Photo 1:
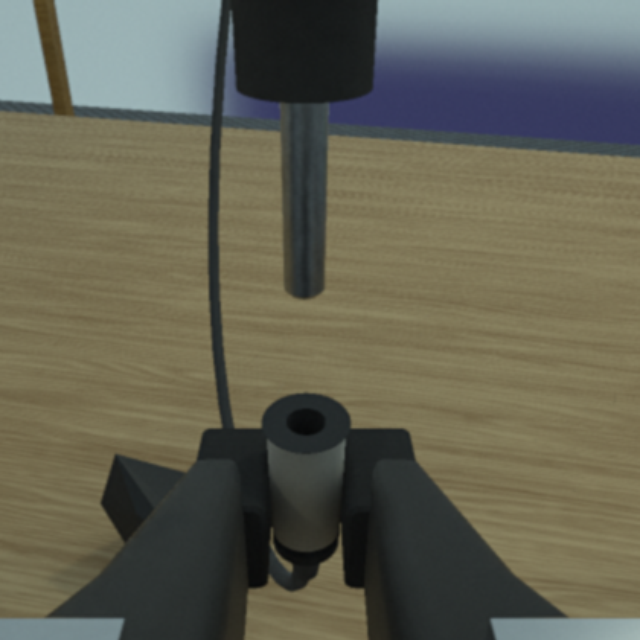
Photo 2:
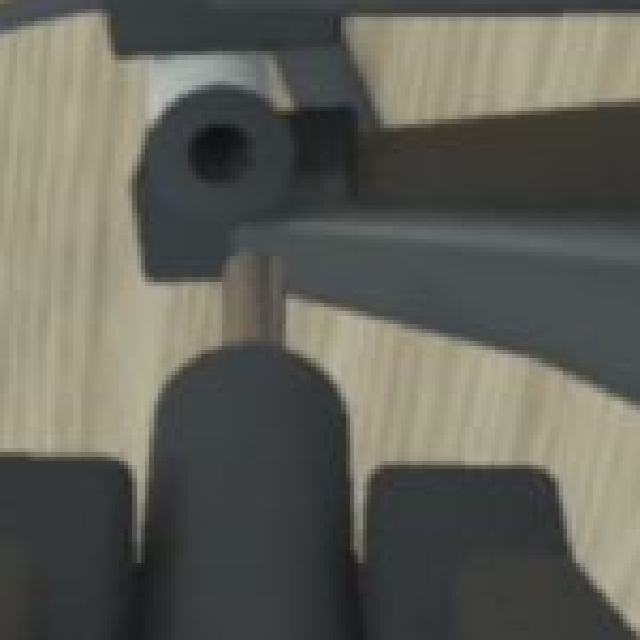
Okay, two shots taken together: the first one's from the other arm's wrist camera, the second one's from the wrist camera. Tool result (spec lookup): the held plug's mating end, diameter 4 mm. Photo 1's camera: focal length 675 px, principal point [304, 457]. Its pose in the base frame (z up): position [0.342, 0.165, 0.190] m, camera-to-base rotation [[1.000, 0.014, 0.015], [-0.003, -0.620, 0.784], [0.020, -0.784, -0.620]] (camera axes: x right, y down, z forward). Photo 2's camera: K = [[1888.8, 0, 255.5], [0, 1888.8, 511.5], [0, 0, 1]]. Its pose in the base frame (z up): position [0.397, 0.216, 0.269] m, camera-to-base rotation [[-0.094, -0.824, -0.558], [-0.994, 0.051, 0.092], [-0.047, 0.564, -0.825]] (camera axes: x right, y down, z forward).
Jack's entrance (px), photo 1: [306, 422]
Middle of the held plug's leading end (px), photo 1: [304, 293]
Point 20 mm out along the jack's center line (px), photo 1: [306, 268]
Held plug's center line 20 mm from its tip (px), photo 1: [304, 58]
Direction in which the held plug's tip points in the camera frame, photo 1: [0.00, 0.76, 0.65]
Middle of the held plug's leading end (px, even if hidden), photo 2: [254, 273]
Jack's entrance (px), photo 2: [220, 154]
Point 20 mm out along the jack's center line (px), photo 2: [240, 288]
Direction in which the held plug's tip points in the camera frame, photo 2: [0.01, -0.58, 0.82]
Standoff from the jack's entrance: 18 mm
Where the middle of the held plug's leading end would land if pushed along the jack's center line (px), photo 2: [234, 155]
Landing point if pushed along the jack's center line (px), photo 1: [304, 427]

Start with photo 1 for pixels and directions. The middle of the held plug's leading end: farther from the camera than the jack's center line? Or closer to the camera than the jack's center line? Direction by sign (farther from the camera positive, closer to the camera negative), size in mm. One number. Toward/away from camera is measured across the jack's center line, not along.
-1

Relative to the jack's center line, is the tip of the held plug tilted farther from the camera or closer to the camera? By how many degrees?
Closer, 5°

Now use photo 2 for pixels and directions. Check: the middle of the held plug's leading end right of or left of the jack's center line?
Right

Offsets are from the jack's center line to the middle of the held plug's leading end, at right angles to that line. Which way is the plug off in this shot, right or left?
It's off to the right.
